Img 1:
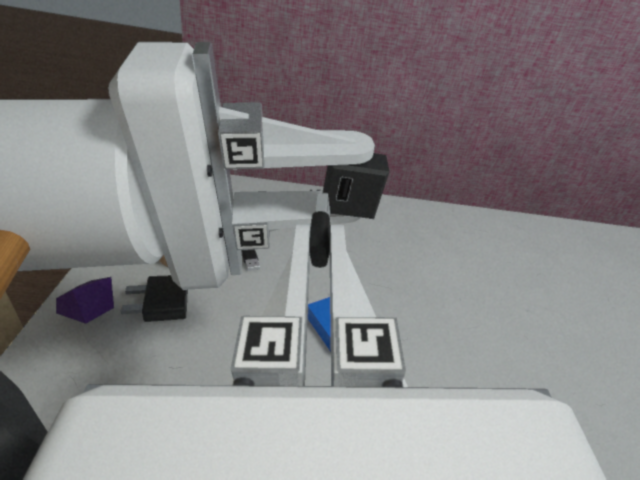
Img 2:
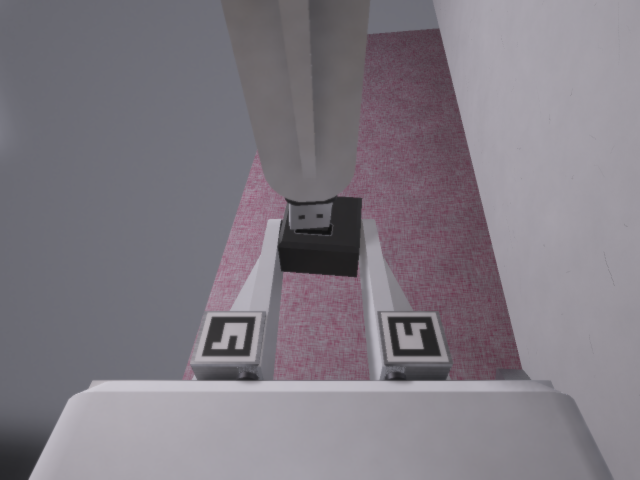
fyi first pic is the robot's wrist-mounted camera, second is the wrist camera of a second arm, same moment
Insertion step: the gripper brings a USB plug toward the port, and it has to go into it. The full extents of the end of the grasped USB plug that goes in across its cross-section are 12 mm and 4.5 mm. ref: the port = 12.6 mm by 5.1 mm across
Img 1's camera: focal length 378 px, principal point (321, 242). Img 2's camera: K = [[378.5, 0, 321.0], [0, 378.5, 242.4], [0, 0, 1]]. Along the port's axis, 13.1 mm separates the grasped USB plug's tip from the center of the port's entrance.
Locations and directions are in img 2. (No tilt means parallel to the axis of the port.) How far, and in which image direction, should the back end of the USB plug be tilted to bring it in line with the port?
4.5° to the left
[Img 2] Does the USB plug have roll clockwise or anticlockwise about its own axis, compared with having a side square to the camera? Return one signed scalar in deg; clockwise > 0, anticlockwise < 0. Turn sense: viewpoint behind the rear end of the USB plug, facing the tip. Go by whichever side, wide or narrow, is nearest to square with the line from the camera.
-10.0
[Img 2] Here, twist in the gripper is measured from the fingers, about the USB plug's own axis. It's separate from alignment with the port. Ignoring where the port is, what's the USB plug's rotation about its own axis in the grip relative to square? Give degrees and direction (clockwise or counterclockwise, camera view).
6.4° counterclockwise
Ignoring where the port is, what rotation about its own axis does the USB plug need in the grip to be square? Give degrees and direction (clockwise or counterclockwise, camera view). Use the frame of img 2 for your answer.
6.4° clockwise
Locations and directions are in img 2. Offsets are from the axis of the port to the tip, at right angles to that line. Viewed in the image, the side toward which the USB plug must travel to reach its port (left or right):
Right
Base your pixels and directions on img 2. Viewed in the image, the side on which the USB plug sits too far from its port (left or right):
Left
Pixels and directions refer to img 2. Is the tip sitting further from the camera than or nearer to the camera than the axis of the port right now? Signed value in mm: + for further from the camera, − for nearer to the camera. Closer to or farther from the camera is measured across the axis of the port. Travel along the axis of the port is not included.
-9
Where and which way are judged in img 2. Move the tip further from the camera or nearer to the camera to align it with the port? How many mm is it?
further, 9 mm
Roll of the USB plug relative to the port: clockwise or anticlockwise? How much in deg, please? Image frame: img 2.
anticlockwise, 14.3 deg
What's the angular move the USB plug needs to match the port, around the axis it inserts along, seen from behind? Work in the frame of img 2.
14.3 degrees clockwise
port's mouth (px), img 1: (344, 189)
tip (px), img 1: (323, 204)
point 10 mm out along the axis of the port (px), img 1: (344, 202)
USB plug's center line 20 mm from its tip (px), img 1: (320, 237)
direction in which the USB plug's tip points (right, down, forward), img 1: [0.07, -0.74, 0.67]
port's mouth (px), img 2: (313, 228)
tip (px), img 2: (309, 223)
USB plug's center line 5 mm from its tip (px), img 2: (309, 212)
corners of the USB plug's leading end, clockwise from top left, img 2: (288, 218), (327, 216), (329, 227), (290, 230)
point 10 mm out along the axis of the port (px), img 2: (312, 208)
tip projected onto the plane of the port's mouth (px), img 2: (310, 249)
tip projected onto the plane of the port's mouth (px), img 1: (324, 186)
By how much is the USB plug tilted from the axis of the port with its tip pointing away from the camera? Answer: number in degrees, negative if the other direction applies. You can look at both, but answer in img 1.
-4.4
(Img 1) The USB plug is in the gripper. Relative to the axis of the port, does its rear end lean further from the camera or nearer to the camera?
further
